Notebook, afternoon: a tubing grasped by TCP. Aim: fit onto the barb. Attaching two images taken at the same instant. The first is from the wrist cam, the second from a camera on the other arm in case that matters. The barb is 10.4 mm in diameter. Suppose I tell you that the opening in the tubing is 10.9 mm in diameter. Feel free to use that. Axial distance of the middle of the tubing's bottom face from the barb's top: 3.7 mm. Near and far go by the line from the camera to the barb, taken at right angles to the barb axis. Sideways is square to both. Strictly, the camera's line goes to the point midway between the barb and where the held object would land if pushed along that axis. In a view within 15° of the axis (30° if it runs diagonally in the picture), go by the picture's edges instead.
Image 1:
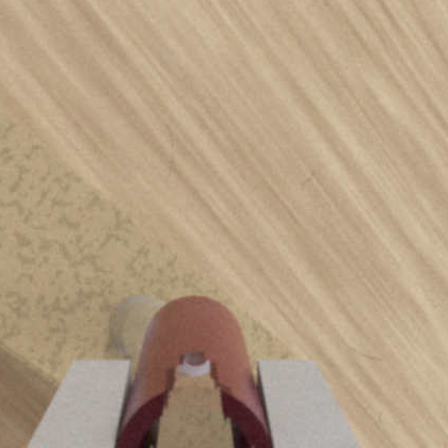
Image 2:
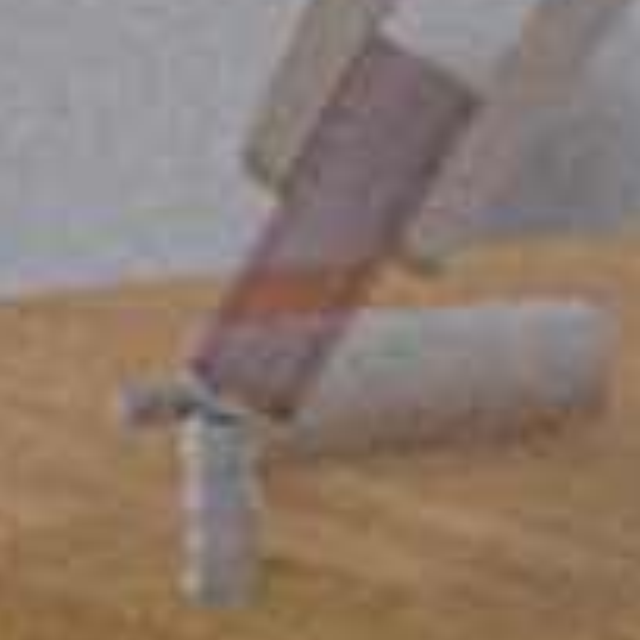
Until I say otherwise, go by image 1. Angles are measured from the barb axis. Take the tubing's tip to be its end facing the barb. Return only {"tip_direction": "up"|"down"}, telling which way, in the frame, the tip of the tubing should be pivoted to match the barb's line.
{"tip_direction": "down"}
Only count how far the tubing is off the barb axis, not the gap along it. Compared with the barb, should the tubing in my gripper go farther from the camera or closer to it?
It should go farther from the camera.
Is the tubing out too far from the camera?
No
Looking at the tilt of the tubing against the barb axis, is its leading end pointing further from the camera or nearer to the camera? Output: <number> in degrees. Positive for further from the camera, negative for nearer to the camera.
27
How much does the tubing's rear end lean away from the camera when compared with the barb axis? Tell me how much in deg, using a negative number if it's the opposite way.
-27
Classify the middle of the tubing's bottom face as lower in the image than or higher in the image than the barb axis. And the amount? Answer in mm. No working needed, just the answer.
Higher, 0.3 mm
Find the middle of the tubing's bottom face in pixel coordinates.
[194, 345]
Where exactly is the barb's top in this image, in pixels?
[197, 349]
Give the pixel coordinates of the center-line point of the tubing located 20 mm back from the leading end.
[194, 386]
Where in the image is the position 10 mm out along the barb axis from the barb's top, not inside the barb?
[233, 362]
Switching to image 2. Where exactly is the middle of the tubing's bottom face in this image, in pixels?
[240, 391]
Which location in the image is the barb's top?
[220, 418]
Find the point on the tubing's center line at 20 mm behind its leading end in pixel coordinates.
[323, 246]
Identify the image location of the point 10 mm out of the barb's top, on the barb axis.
[219, 337]
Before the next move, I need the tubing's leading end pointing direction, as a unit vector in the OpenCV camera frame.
[-0.48, 0.82, 0.30]
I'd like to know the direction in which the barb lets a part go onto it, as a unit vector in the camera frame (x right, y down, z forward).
[0.01, 0.95, 0.30]
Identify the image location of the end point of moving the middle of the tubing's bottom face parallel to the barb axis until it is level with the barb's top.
[241, 421]
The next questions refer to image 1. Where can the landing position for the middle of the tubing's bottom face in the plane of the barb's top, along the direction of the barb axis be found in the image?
[181, 340]
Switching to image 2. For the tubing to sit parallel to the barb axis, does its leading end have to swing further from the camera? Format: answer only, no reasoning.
No
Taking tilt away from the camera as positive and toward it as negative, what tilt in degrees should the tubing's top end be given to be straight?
+2°
